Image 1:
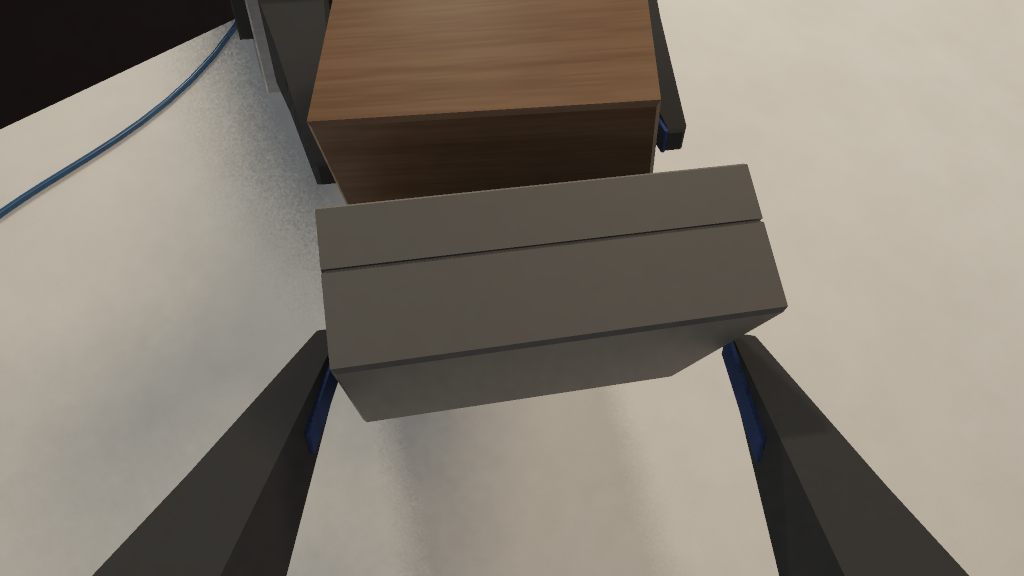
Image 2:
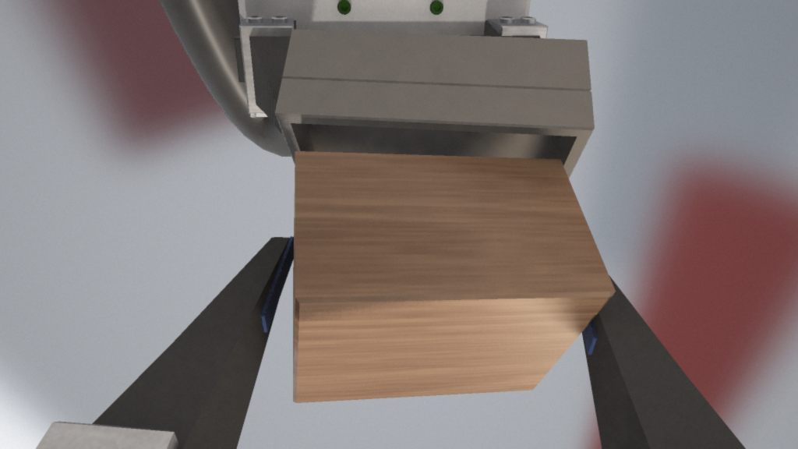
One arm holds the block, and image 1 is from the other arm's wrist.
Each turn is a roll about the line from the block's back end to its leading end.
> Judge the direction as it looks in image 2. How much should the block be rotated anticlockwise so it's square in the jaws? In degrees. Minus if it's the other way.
9.5

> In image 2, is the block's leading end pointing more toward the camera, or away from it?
Away

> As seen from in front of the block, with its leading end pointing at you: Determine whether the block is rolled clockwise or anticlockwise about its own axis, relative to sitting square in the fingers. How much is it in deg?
9.5° anticlockwise

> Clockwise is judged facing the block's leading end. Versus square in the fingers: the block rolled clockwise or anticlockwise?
Anticlockwise

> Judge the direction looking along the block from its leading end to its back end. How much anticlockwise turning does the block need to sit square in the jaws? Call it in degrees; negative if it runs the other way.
-9.5
